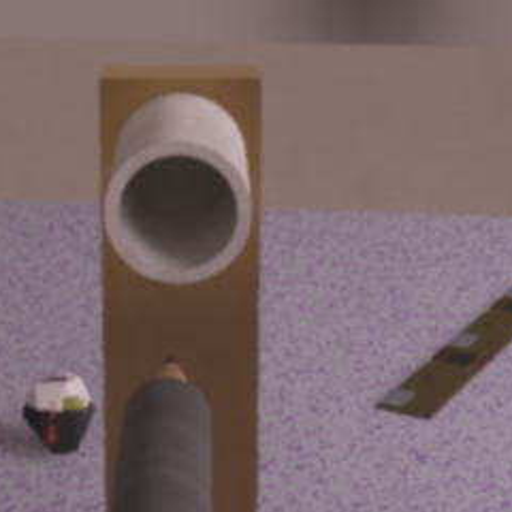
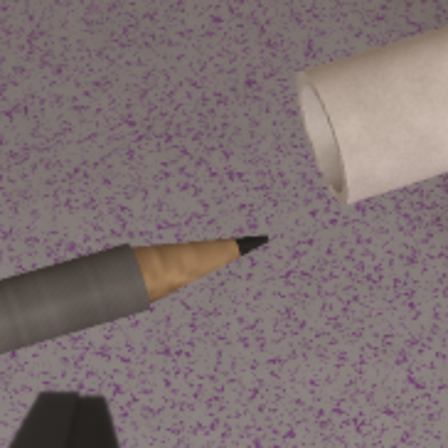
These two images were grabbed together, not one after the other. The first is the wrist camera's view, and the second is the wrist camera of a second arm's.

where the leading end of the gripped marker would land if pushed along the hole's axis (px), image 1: [171, 333]
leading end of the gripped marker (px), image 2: [268, 238]
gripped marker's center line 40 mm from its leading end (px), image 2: [38, 305]
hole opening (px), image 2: [322, 139]
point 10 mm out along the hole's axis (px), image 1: [177, 232]
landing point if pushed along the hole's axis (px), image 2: [330, 217]
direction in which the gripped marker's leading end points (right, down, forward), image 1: [0.00, -0.19, 0.98]

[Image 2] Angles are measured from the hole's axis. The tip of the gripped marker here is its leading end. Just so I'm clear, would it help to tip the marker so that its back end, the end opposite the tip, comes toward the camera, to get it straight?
No

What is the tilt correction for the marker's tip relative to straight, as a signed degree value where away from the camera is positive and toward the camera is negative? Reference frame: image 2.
-2°
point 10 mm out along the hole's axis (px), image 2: [264, 157]
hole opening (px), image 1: [178, 212]
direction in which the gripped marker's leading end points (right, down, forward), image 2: [0.91, -0.33, 0.27]
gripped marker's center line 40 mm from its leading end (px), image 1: [163, 471]
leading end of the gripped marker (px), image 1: [170, 360]

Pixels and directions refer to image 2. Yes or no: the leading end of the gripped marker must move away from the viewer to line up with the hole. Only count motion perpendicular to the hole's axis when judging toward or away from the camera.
no
